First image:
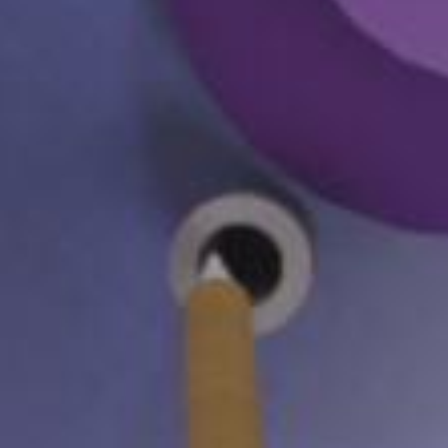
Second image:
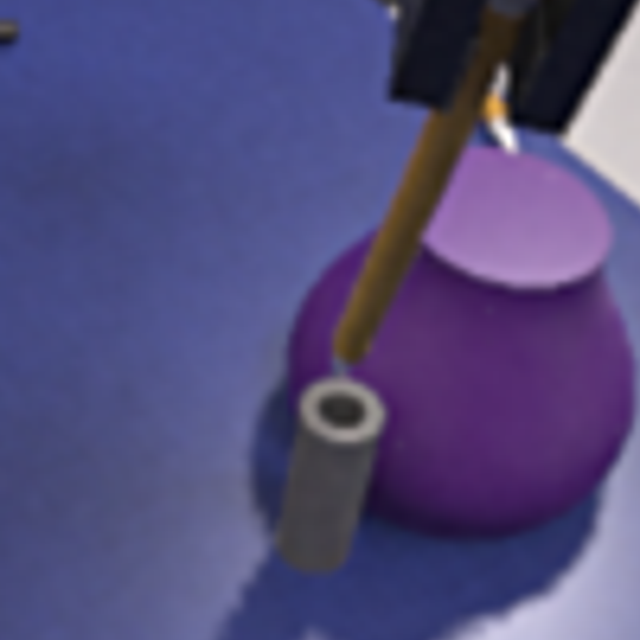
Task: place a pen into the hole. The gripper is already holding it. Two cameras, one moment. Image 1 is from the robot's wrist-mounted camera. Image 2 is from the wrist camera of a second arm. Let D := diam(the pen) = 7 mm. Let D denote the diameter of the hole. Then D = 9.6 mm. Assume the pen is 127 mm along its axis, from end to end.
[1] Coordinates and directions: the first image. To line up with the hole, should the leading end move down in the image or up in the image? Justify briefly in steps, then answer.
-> Leading end at (213, 257), hole at (239, 266)
Gap along the axis ≈ 6.9 mm
Pushed straight in, it lands at (218, 253)
Its miss has a component of 12.5 px up in the image
Scale that way ≈ 8.91 px/mm
Offset = 12.5 / 8.91 = 1.4 mm
Answer: down

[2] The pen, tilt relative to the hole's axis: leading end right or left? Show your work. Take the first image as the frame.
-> Leading end at (213, 257)
30 mm back along its center line: (220, 376)
If it were straight, that would be at (191, 278)
The difference has a component of 27.1 px right
At about 10.52 px/mm, that's 27.1 / 10.52 = 2.6 mm
Its tail end leans asin(2.6 / 30) = 5° that way, so its leading end points left
Answer: left

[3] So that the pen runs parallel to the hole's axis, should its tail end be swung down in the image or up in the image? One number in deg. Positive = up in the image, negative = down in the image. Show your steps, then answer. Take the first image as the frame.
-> Leading end at (213, 257)
30 mm back along its center line: (220, 376)
If it were straight, that would be at (191, 278)
The difference has a component of 99.3 px down in the image
At about 10.46 px/mm, that's 99.3 / 10.46 = 9.5 mm
Its tail end leans asin(9.5 / 30) = 18° that way, so its leading end points up in the image
Answer: 18
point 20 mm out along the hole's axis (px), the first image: (228, 279)
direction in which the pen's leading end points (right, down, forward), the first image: [-0.01, -0.26, 0.96]
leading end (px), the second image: (335, 378)
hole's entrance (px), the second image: (342, 410)
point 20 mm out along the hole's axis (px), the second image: (357, 336)
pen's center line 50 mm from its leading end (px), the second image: (394, 249)
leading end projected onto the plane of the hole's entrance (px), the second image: (330, 403)
